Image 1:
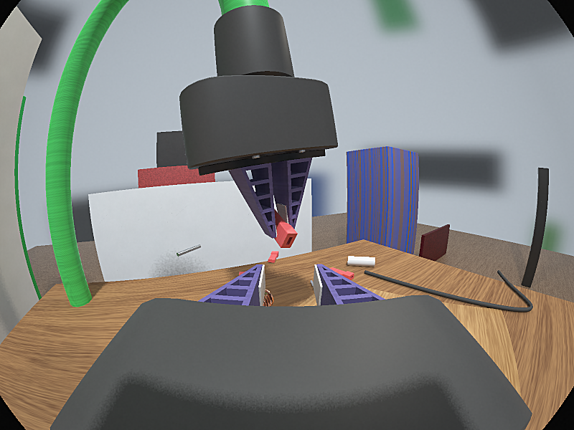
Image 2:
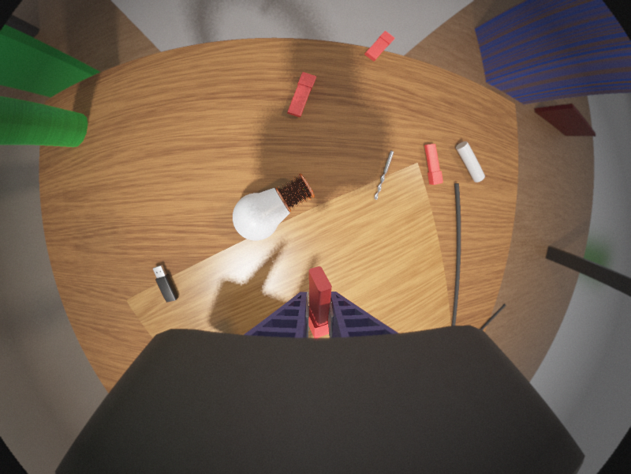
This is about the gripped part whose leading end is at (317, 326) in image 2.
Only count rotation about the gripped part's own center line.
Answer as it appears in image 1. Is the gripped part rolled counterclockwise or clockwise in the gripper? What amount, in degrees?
21° clockwise
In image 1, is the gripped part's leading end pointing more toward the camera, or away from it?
Toward
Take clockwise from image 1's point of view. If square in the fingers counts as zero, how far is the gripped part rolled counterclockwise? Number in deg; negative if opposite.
-21
